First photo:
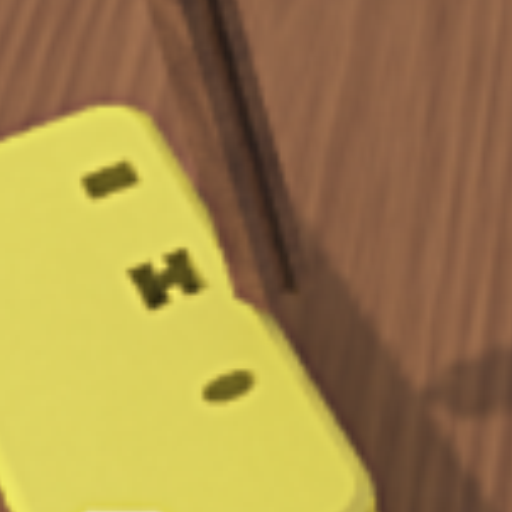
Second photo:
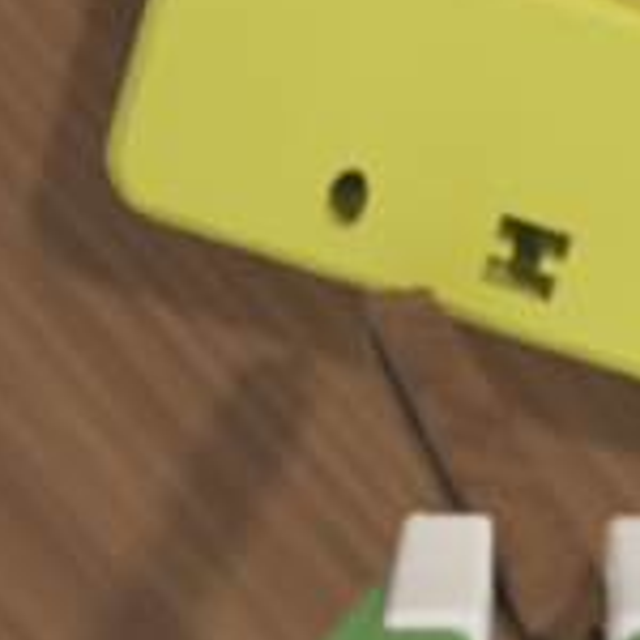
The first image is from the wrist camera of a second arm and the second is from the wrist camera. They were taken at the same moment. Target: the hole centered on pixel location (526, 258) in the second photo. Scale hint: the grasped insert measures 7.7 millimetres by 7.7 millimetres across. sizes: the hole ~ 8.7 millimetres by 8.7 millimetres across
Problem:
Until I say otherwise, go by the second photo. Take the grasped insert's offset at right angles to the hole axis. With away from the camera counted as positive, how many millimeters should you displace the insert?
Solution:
-7.5 mm
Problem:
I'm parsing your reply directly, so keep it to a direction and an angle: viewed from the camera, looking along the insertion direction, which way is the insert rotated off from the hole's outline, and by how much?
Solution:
counterclockwise 19°
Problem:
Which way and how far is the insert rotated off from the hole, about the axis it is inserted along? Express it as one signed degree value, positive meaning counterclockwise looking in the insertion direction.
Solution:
+19°
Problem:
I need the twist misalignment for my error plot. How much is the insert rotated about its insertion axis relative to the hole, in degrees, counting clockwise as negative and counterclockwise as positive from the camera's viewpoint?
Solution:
19°
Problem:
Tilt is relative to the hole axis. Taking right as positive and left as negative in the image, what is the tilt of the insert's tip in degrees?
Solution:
-16°
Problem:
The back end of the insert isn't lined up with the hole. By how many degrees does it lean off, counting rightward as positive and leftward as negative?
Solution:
+16°
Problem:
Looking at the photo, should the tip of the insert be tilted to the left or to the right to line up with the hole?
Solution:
To the right.
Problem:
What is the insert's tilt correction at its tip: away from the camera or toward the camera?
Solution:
The tip needs 6° away from the camera.
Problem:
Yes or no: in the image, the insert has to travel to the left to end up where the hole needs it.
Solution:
No
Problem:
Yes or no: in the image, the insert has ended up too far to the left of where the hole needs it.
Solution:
Yes
